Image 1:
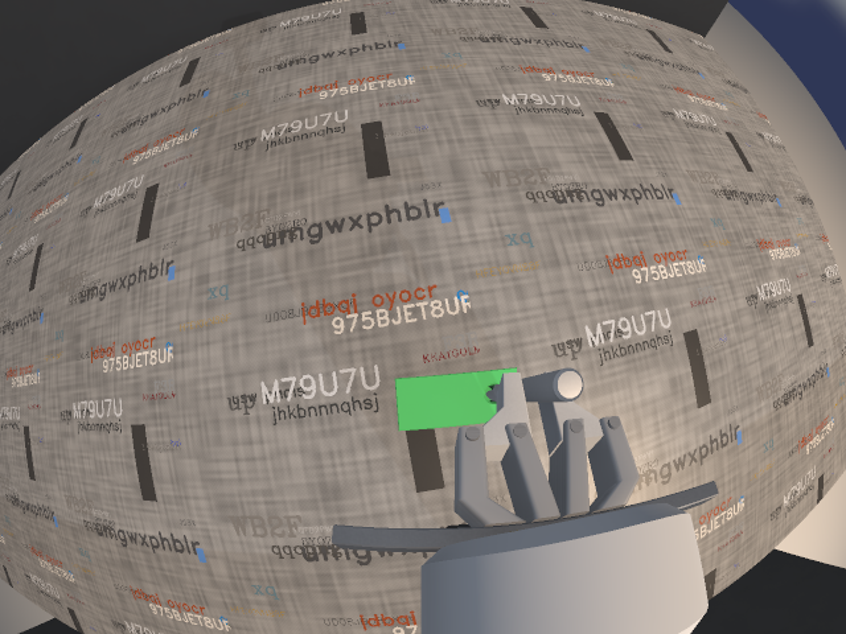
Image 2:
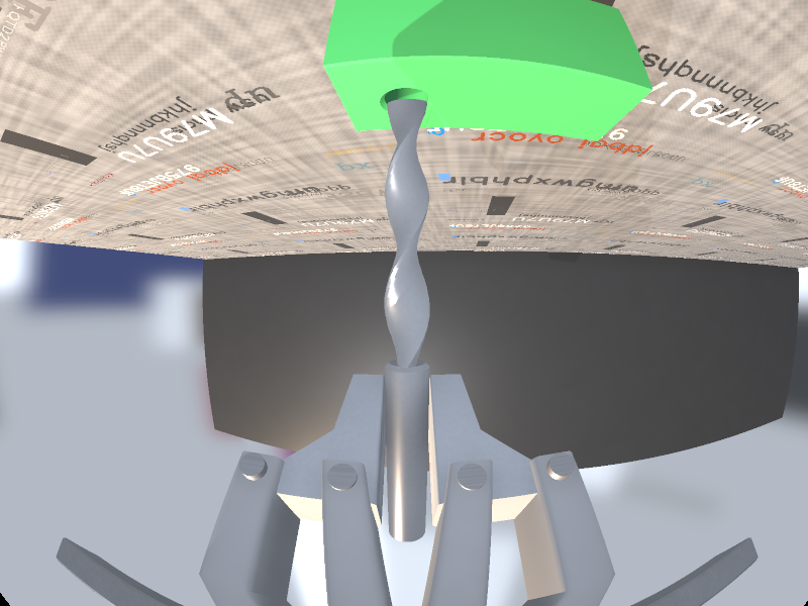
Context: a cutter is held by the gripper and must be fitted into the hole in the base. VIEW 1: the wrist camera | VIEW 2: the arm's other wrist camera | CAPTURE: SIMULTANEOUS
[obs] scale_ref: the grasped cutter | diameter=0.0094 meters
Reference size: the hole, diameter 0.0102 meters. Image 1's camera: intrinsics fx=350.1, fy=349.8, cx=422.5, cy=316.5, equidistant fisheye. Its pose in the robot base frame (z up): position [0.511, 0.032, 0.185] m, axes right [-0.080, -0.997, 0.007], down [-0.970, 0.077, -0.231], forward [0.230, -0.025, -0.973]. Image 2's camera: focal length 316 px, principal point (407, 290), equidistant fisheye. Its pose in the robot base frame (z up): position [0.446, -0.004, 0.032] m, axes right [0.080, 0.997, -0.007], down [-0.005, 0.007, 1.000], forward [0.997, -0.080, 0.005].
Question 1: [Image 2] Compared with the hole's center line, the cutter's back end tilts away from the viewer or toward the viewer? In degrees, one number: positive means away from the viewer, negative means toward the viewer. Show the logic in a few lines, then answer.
Leading end at (407, 103)
50 mm back along its center line: (407, 322)
If it were straight, that would be at (405, 322)
The difference has a component of 0.0 px away from the viewer
At about 0.52 px/mm, that's 0.0 / 0.52 = 0.0 mm
Its back end leans asin(0.0 / 50) = 0° that way
So: 0

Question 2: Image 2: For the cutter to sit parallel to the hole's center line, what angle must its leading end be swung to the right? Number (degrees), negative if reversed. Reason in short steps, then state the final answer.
Leading end at (407, 103)
50 mm back along its center line: (407, 322)
If it were straight, that would be at (405, 322)
The difference has a component of 1.7 px to the right
At about 4.85 px/mm, that's 1.7 / 4.85 = 0.4 mm
Its back end leans asin(0.4 / 50) = 0° that way
So: 0
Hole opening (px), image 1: (494, 393)
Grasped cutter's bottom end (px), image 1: (493, 393)
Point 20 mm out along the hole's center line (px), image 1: (502, 392)
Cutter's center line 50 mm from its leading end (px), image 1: (517, 390)
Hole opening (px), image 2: (406, 102)
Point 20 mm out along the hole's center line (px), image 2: (405, 179)
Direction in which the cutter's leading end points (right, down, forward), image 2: [0.00, -1.00, -0.01]
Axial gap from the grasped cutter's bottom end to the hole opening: 0.2 mm
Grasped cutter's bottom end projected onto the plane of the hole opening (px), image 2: (407, 103)
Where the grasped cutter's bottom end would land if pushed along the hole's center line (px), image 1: (493, 393)
